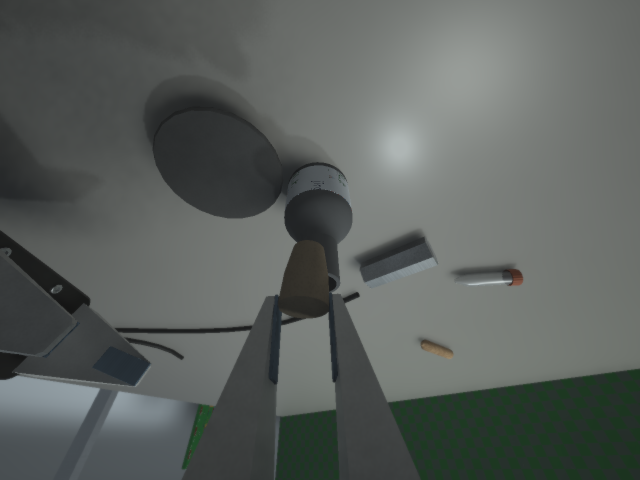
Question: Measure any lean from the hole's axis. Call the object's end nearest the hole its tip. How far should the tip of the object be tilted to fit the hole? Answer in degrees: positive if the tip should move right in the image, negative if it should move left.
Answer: -3°

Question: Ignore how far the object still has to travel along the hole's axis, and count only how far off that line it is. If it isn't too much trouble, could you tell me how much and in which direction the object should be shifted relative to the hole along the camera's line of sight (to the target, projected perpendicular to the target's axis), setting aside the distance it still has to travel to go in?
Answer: 28.8 mm away from the camera

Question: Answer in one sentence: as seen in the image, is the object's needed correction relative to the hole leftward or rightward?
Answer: Its needed correction is rightward.

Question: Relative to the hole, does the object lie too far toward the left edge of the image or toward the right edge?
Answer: It lies too far toward the left edge.
